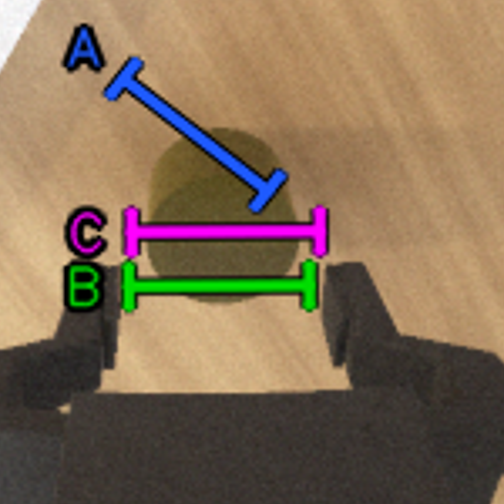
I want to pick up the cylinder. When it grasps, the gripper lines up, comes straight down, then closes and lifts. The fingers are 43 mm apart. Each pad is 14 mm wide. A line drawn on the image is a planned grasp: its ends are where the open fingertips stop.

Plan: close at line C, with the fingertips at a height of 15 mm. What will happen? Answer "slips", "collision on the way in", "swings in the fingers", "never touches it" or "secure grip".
secure grip
